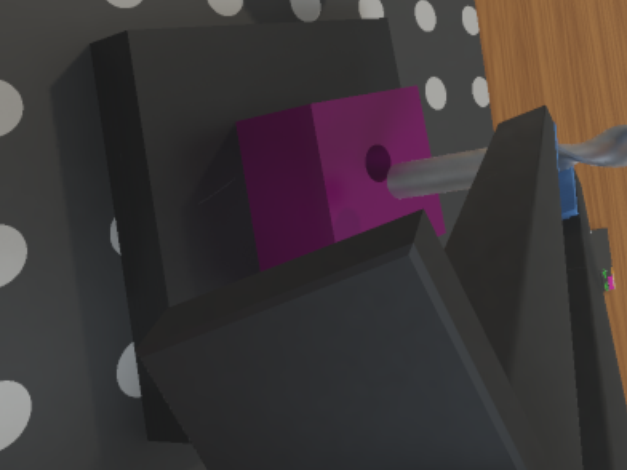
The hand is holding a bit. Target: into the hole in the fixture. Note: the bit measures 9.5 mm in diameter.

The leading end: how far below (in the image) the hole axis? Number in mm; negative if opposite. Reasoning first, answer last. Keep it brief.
Leading end at [396, 181], hole at [378, 163]
Gap along the axis ≈ 11.7 mm
Pushed straight in, it lands at [365, 186]
Its miss has a component of 20.6 px toward the bottom of the picture
Scale that way ≈ 3.57 px/mm
Offset = 20.6 / 3.57 = 5.8 mm
So: 5.8

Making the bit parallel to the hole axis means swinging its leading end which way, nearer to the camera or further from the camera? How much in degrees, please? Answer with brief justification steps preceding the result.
If it were straight, the bit would be seen about 49° from end-on
It's seen about 46° from end-on
Its tail end leans 49 - 46 = 3° nearer to the camera, so its leading end points further from the camera
So: Nearer, 3 deg

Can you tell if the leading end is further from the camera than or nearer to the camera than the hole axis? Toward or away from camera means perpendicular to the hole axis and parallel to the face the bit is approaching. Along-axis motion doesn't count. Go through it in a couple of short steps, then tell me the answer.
Leading end at [396, 181], hole at [378, 163]
Gap along the axis ≈ 11.7 mm
Pushed straight in, it lands at [365, 186]
Its miss has a component of 16.1 px nearer to the camera
Scale that way ≈ 2.45 px/mm
Offset = 16.1 / 2.45 = 6.6 mm
So: Nearer

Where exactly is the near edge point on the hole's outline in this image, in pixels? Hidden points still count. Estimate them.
[365, 165]

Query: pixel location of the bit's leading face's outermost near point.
[386, 183]

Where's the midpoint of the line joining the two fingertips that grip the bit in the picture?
[540, 151]

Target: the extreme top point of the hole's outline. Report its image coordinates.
[376, 144]

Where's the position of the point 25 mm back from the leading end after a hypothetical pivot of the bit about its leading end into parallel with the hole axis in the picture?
[470, 169]
